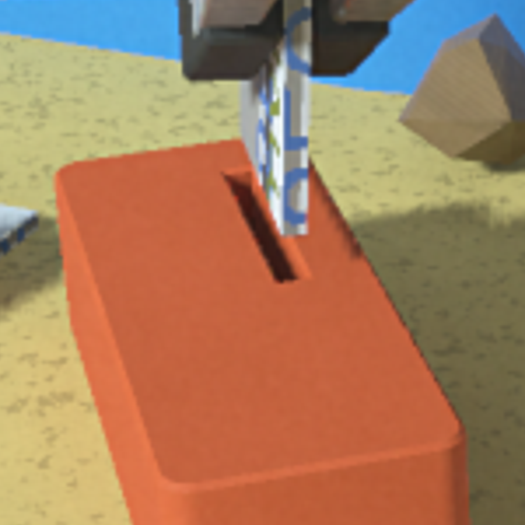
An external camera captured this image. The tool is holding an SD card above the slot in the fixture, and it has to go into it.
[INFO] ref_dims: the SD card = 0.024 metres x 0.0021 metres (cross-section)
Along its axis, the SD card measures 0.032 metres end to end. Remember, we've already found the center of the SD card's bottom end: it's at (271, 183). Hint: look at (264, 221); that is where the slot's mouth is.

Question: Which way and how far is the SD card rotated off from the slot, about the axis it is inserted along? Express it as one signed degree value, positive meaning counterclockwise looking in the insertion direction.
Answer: -3°

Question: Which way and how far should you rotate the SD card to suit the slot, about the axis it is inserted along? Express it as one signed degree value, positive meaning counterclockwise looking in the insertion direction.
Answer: +3°

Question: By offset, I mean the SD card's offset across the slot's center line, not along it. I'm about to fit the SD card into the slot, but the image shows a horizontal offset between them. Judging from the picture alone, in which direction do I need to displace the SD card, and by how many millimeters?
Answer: Left, 0.9 mm.

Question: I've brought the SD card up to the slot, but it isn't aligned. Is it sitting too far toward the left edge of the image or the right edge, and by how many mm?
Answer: The right edge, 0.9 mm

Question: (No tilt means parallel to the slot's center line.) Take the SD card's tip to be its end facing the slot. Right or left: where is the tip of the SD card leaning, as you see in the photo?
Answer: left

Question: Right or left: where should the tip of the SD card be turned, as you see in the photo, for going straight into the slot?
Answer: right

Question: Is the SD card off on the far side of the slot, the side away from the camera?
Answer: No

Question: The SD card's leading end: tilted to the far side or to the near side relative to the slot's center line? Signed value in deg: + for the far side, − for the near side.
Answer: -2

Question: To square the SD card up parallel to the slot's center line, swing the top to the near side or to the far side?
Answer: Near side

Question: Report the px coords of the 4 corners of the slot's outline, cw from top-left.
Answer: (225, 170), (250, 167), (307, 276), (279, 280)

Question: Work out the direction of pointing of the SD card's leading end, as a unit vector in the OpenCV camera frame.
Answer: [-0.03, 0.92, 0.39]

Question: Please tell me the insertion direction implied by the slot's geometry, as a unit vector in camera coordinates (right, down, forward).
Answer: [0.05, 0.91, 0.42]

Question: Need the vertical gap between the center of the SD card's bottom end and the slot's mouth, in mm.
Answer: 4.4 mm

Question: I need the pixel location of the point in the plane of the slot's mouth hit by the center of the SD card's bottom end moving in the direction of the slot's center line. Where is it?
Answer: (274, 228)
